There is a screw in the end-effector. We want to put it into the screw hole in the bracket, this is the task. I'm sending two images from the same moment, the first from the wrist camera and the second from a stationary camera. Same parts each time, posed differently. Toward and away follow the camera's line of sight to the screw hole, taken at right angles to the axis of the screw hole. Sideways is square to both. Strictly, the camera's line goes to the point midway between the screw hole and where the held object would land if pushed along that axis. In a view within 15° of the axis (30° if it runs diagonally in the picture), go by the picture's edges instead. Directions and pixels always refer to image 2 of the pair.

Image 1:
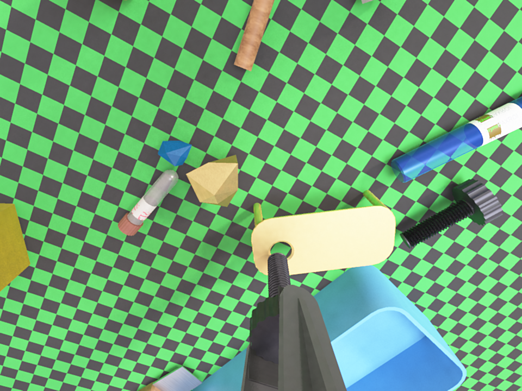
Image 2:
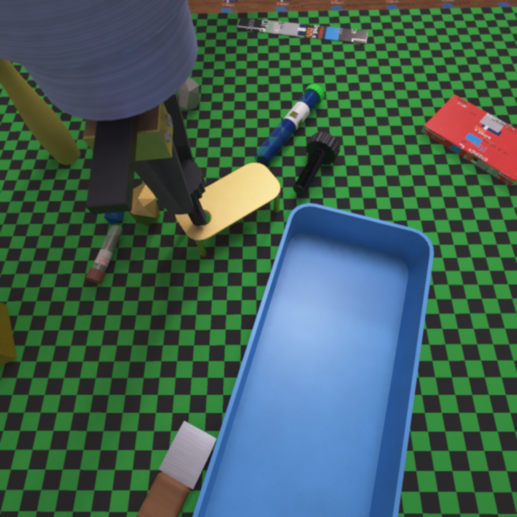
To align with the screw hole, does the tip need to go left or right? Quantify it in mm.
right, 2 mm
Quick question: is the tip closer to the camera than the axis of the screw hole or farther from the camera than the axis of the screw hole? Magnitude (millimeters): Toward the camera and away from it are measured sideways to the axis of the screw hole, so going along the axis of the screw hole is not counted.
closer, 3 mm
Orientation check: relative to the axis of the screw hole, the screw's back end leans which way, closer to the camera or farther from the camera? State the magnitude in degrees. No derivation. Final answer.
closer, 1 degree
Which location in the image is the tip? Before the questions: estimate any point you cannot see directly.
[199, 219]
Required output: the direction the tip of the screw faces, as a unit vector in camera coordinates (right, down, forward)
[0.06, 0.35, 0.93]

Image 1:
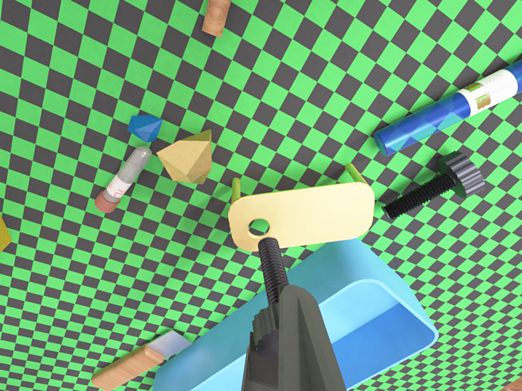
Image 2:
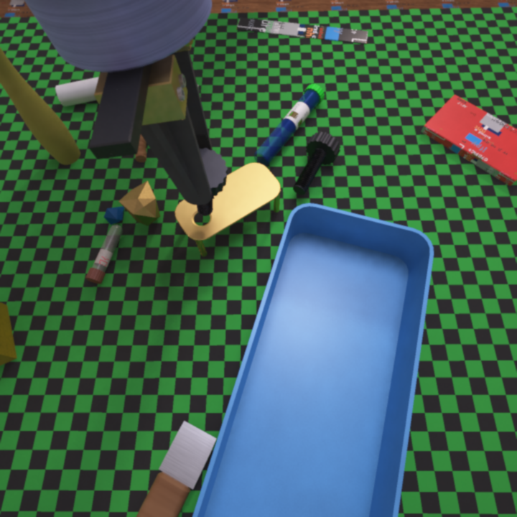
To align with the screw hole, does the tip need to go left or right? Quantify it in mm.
left, 4 mm
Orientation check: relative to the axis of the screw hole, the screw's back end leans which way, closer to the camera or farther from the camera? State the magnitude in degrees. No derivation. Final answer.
closer, 8 degrees
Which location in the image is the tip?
[205, 209]
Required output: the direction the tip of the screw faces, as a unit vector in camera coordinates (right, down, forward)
[-0.12, 0.30, 0.95]

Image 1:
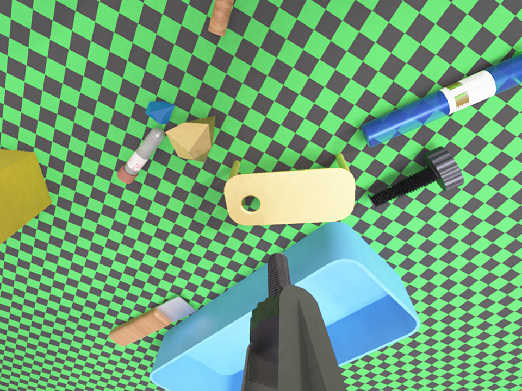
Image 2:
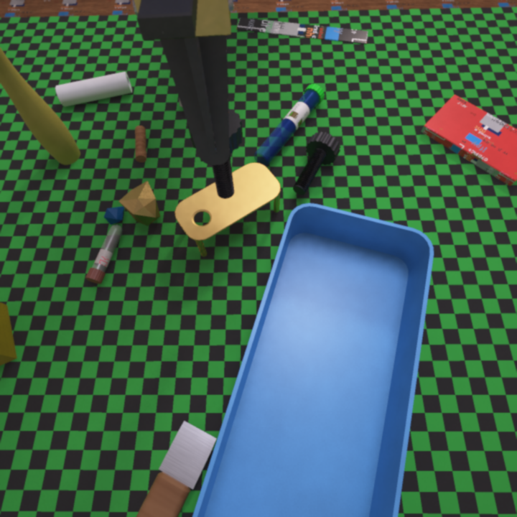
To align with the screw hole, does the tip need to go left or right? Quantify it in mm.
left, 21 mm
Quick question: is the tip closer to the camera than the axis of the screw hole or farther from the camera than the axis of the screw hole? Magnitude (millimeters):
closer, 9 mm
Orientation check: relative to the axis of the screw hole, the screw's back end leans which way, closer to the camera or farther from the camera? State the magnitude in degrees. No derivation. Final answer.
farther, 8 degrees
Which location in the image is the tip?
[225, 192]
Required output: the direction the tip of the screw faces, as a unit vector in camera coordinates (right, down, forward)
[0.03, 0.52, 0.86]

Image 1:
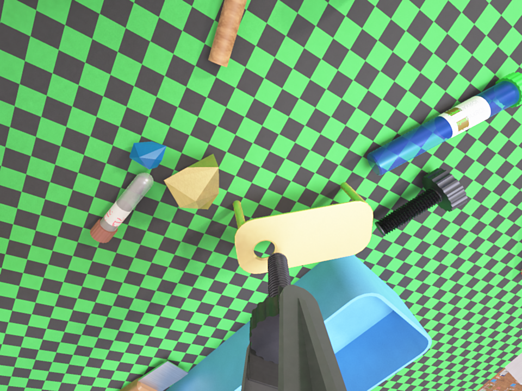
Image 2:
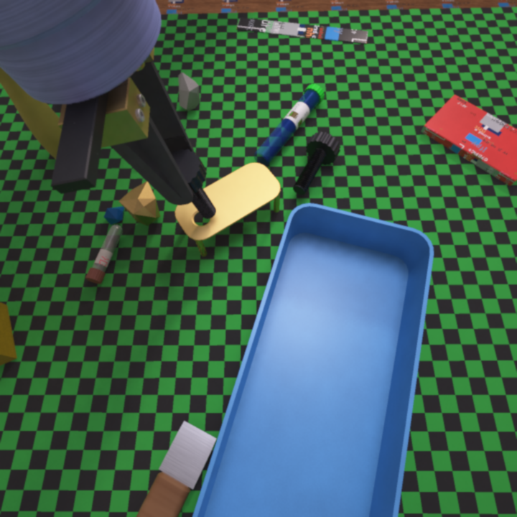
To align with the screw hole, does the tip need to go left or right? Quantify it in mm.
left, 6 mm
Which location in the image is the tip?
[209, 212]
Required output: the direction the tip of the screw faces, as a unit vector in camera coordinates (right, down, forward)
[0.21, 0.37, 0.91]

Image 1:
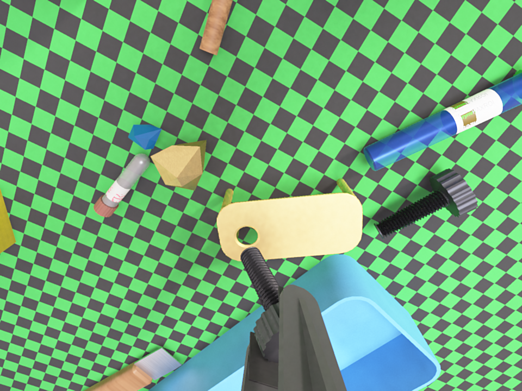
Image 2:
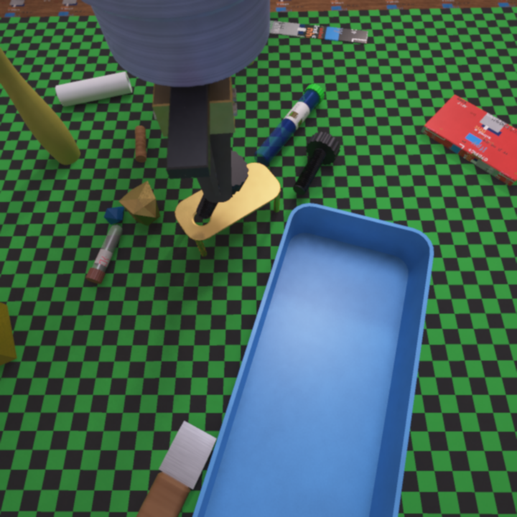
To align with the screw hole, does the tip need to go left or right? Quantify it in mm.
left, 3 mm
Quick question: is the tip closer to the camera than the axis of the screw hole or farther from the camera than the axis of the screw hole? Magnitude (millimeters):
closer, 4 mm
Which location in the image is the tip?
[203, 212]
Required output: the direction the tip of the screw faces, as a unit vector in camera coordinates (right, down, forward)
[-0.39, 0.40, 0.83]
